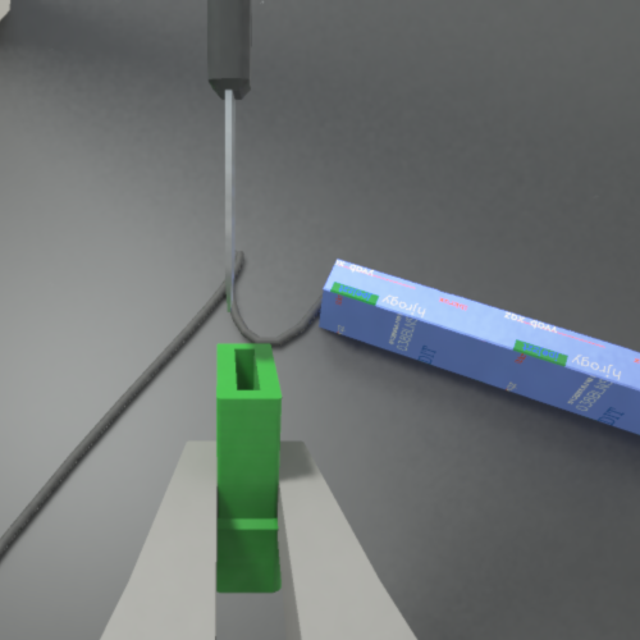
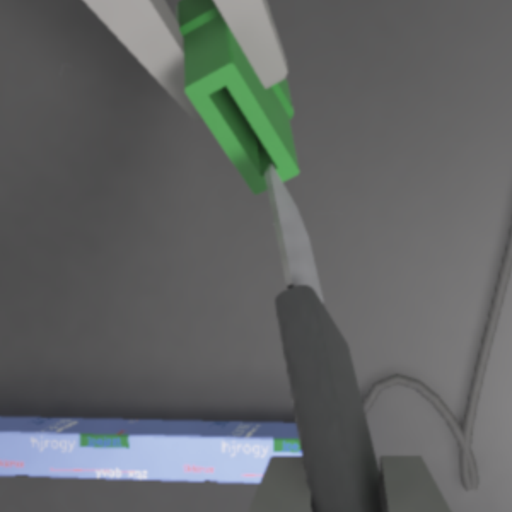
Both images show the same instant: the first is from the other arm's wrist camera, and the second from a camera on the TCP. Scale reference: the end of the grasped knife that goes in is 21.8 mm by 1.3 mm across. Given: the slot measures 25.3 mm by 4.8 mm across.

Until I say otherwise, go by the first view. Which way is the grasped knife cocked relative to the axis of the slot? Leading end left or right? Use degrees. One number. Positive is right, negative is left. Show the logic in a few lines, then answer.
Leading end at (230, 306)
50 mm back along its center line: (230, 67)
If it were straight, that would be at (231, 66)
The difference has a component of 1.3 px left
At about 4.89 px/mm, that's 1.3 / 4.89 = 0.3 mm
Its tail end leans asin(0.3 / 50) = 0° that way
Answer: 0
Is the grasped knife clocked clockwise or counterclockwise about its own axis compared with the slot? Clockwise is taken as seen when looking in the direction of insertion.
clockwise
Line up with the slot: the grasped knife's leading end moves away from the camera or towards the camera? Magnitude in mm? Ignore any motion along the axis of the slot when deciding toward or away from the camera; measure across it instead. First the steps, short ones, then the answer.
The first view: leading end at (230, 306), slot at (246, 368)
The second view: leading end at (283, 186), slot at (244, 132)
Let g be the gap along the axis, d the offset away from the first view's camera, and s the offset to the right in the first view
s ≈ -3.8 mm
In the first view it looks 14.2 mm out along the axis: 0.93 g + 0.36 d = 14.2
In the second view it looks 13.0 mm out along the axis: 0.5 g + 0.8 d + 0.33 s = 13.0
Solving: g = 11.0 mm, d = 10.9 mm
Answer: towards, 10.9 mm
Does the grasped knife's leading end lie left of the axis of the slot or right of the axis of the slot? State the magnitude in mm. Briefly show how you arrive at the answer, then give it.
Leading end at (230, 306), slot at (246, 368)
Gap along the axis ≈ 11.0 mm
Pushed straight in, it lands at (229, 351)
Its miss has a component of 16.6 px left
Scale that way ≈ 4.4 px/mm
Offset = 16.6 / 4.4 = 3.8 mm
Answer: left, 3.8 mm
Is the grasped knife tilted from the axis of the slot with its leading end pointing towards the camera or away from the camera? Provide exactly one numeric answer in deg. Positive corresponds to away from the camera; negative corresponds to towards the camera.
-4
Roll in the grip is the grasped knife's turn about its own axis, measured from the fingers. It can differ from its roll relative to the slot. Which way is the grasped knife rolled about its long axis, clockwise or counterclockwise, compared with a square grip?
counterclockwise
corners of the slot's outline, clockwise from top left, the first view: (234, 349), (254, 349), (260, 390), (236, 390)
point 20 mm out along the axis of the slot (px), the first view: (247, 278)
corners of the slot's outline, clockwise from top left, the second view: (208, 95), (226, 85), (278, 168), (261, 176)
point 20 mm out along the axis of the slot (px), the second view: (249, 178)
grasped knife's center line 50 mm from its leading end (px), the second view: (315, 337)
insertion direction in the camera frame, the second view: [-0.11, -0.69, 0.71]
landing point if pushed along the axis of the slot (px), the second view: (279, 161)
